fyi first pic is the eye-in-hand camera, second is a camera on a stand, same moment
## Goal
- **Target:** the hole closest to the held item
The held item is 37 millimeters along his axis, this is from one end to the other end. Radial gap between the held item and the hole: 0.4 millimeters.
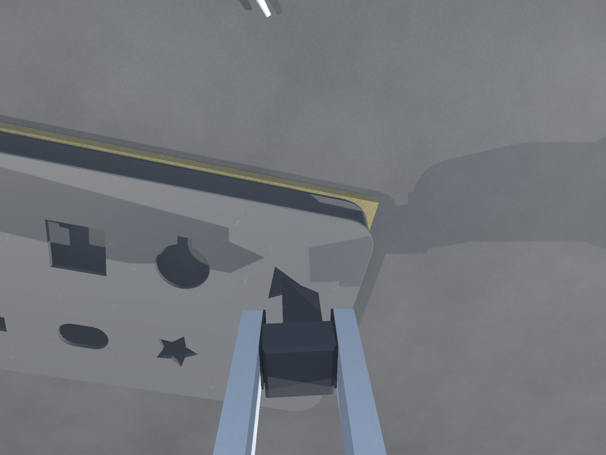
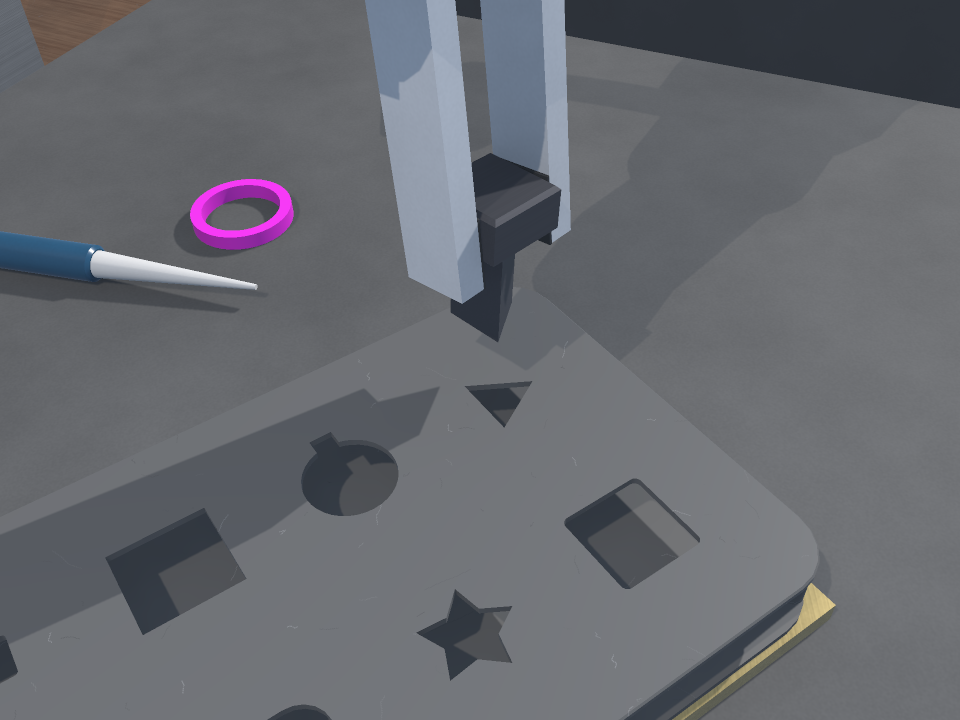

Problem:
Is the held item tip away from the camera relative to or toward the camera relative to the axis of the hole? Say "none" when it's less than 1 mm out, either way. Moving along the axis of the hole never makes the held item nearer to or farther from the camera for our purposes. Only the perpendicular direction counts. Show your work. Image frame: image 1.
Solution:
Image 1: leading end at x=294, y=293, hole at x=283, y=284
Image 2: leading end at x=486, y=318, hole at x=500, y=397
Let g be the gap along the axis, d the offset away from image 1's camera, and s the offset to the right in image 1
s ≈ 4.6 mm
In image 1 it looks 2.9 mm out along the axis: 0.61 g + 0.79 d - 0.02 s = 2.9
In image 2 it looks 18.7 mm out along the axis: 0.69 g - 0.53 d + 0.5 s = 18.7
Solving: g = 16.7 mm, d = -9.1 mm
Final answer: Toward

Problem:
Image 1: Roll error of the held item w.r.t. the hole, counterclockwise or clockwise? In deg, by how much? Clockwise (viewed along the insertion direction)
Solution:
Counterclockwise, 12 degrees

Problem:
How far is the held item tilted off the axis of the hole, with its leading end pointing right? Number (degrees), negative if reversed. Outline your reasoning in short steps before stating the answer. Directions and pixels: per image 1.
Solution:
Leading end at x=294, y=293
30 mm back along its center line: x=298, y=357
If it were straight, that would be at x=291, y=356
The difference has a component of 6.7 px right
At about 3.29 px/mm, that's 6.7 / 3.29 = 2.0 mm
Its tail end leans asin(2.0 / 30) = 4° that way, so its leading end points left
Final answer: -4

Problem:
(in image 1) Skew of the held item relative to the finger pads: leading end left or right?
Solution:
Left

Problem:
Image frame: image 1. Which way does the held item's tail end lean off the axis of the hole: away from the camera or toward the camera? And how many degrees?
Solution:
Away, 1 degree

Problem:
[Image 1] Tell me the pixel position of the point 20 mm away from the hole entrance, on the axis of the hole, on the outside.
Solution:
x=280, y=317

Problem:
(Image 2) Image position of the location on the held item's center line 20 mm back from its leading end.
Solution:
x=489, y=249

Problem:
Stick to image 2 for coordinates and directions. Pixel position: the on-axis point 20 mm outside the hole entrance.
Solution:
x=499, y=337

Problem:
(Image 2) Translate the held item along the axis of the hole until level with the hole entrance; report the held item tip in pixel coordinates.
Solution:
x=488, y=369

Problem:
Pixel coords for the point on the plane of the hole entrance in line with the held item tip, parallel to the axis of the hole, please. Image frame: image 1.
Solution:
x=295, y=267
